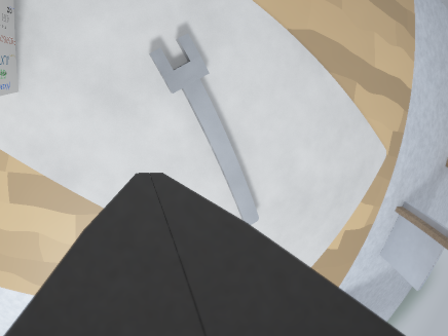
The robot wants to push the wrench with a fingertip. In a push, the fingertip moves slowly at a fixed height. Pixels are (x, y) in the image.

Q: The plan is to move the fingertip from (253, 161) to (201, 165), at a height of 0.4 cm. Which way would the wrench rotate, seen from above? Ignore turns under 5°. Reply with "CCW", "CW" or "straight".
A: CW
